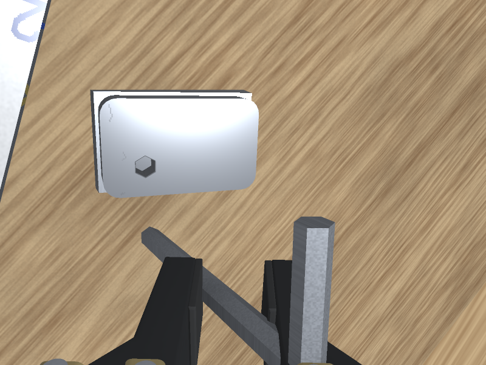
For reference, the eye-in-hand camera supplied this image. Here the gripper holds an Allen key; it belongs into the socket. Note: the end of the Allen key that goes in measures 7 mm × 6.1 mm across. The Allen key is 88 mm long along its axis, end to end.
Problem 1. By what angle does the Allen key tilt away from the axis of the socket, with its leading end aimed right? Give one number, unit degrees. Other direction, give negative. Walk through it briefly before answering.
Leading end at (149,235)
50 mm back along its center line: (218,296)
If it were straight, that would be at (181,316)
The difference has a component of 42.1 px right
At about 4.18 px/mm, that's 42.1 / 4.18 = 10.1 mm
Its rear end leans asin(10.1 / 50) = 12° that way, so its leading end points left
Final answer: -12

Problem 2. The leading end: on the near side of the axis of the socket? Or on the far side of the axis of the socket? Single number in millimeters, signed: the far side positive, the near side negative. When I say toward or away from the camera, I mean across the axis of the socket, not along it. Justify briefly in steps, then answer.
Leading end at (149,235), socket at (145,166)
Gap along the axis ≈ 2.3 mm
Pushed straight in, it lands at (148,233)
Its miss has a component of 61.5 px to the far side
Scale that way ≈ 2.76 px/mm
Offset = 61.5 / 2.76 = 22.3 mm
Final answer: 22.3

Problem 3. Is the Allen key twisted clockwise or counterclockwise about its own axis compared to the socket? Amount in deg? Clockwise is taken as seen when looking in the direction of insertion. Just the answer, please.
0 deg

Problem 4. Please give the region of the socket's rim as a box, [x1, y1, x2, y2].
[135, 156, 155, 176]

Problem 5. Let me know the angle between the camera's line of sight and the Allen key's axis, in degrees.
27 deg

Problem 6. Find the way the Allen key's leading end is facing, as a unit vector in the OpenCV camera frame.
[-0.52, -0.20, 0.83]
